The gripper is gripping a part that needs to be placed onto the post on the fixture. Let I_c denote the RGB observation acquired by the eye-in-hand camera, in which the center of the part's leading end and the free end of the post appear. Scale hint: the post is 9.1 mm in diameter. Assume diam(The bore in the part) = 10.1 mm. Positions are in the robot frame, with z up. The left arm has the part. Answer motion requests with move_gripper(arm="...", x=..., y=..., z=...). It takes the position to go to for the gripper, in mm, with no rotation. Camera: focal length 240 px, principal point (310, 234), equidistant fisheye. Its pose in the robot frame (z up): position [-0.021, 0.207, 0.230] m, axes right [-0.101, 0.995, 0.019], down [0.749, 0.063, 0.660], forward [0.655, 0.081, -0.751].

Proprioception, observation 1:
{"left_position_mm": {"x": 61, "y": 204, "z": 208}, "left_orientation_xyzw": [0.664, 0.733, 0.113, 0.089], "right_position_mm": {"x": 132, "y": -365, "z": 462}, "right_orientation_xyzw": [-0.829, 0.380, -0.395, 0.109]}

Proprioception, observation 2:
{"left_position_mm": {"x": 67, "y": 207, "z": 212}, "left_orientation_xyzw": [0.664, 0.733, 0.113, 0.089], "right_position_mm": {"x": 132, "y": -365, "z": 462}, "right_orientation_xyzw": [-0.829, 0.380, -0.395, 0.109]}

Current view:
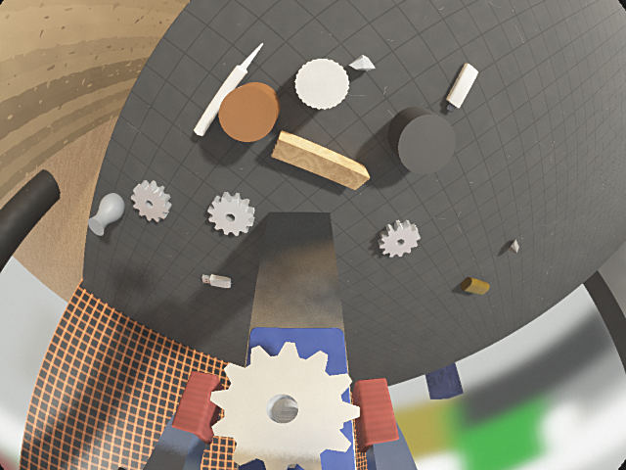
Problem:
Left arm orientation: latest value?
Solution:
[0.664, 0.733, 0.113, 0.089]

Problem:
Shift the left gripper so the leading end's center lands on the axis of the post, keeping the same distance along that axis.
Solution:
move_gripper(arm="left", x=67, y=209, z=214)

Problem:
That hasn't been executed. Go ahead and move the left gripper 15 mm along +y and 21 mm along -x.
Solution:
move_gripper(arm="left", x=46, y=222, z=212)
